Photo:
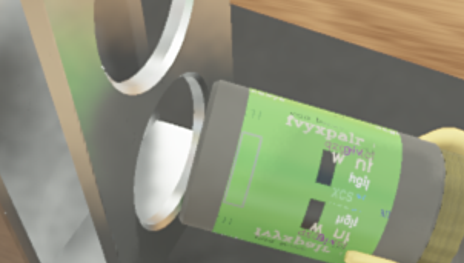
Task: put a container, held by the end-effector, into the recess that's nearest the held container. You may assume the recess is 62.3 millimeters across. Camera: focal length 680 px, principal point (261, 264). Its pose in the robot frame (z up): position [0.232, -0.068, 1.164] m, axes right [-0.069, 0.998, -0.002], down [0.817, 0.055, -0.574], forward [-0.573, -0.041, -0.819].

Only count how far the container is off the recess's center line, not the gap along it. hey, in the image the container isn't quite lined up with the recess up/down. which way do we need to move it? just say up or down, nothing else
down
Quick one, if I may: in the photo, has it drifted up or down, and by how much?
Up, 3 mm
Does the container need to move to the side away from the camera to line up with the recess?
Yes
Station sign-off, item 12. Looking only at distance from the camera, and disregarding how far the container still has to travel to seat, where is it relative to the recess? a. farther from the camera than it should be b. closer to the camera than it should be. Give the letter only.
b
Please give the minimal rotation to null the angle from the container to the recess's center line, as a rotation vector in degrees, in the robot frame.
[14, -5, -15]
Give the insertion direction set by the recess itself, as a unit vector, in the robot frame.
[-0.33, -0.95, 0.00]
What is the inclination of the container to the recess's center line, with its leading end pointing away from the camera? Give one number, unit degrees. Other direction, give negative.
-21
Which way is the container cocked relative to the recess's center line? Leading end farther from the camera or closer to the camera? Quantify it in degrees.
Closer, 21°
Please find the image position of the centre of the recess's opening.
(175, 153)
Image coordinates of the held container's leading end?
(195, 151)
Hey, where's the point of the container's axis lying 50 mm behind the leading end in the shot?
(314, 184)
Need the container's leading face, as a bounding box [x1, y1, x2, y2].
[178, 83, 213, 217]
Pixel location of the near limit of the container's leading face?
(195, 149)
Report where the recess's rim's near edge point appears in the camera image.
(143, 144)
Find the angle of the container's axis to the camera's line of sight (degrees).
90°
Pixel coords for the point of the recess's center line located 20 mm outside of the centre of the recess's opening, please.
(219, 167)
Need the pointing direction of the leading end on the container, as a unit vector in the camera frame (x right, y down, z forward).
[-0.96, -0.25, -0.13]
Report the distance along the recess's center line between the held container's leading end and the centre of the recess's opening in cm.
1.0 cm
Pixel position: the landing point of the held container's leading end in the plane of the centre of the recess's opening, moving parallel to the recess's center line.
(174, 144)
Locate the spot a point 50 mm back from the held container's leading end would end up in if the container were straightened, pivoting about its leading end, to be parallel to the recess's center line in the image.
(313, 188)
